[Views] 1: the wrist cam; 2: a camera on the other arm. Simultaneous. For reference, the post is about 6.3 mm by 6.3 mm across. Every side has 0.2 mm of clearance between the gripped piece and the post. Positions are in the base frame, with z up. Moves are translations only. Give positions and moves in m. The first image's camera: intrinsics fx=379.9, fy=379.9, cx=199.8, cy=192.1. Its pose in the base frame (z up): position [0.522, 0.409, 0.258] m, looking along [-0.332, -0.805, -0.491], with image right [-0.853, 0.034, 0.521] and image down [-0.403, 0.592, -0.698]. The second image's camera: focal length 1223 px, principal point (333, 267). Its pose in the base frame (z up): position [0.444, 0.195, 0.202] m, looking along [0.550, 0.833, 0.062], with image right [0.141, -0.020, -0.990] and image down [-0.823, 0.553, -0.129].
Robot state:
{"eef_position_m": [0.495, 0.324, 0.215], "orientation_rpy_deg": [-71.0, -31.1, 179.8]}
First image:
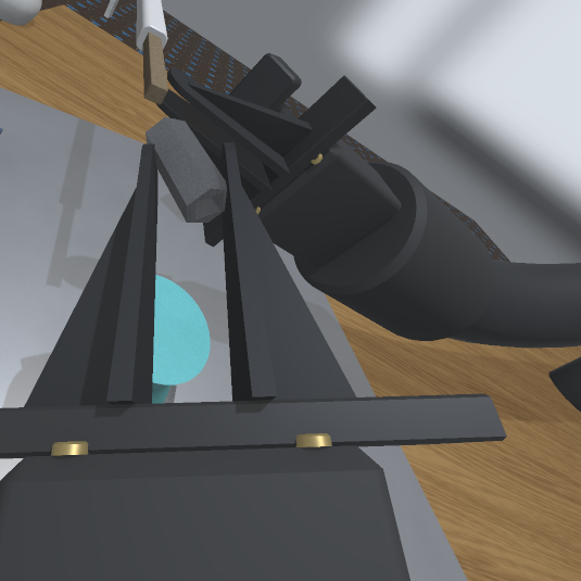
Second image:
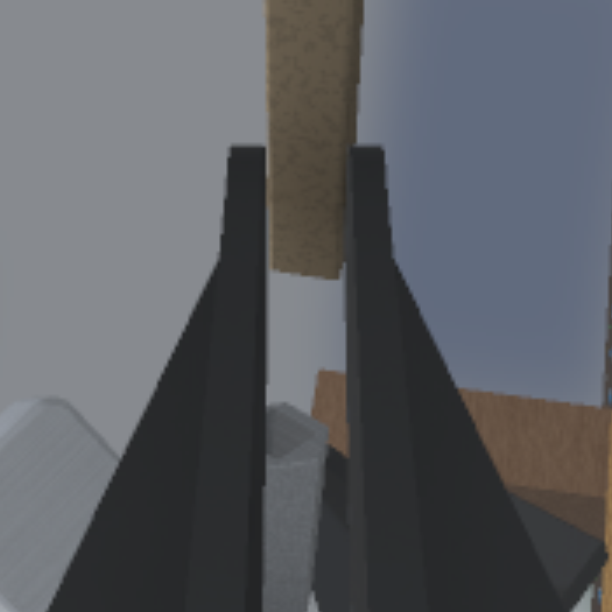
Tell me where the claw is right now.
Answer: [0.495, 0.324, 0.215]
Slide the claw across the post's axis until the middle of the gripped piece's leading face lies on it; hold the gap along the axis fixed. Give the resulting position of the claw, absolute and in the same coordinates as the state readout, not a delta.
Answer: [0.495, 0.324, 0.211]
